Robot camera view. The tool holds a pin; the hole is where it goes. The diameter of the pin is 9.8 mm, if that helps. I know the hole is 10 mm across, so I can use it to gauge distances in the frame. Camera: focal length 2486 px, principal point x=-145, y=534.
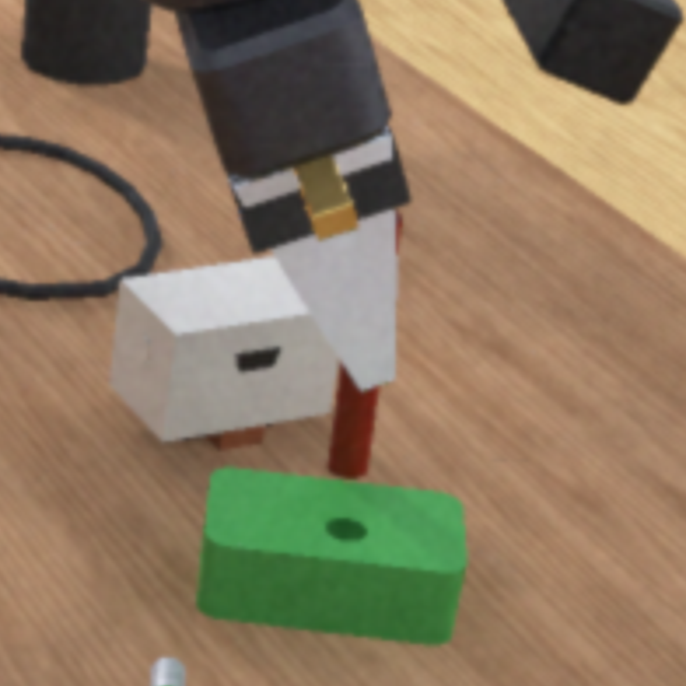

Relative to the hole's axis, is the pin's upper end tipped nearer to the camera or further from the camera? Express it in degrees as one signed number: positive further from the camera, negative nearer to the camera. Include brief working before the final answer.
Tip at x=347, y=468
20 mm back along its center line: x=357, y=397
If it were straight, that would be at x=360, y=395
The difference has a component of 1.8 px nearer to the camera
At about 2.03 px/mm, that's 1.8 / 2.03 = 0.9 mm
Its upper end leans asin(0.9 / 20) = 3° that way, so its tip points further from the camera
So: -3
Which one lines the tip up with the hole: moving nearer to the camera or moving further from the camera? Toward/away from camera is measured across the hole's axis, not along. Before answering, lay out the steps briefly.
Tip at x=347, y=468, hole at x=346, y=529
Gap along the axis ≈ 0.4 mm
Pushed straight in, it lands at x=347, y=469
Its miss has a component of 59.6 px further from the camera
Scale that way ≈ 2.18 px/mm
Offset = 59.6 / 2.18 = 27.3 mm
So: Nearer
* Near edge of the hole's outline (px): x=344, y=540
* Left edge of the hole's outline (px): x=324, y=526
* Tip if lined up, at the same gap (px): x=346, y=528
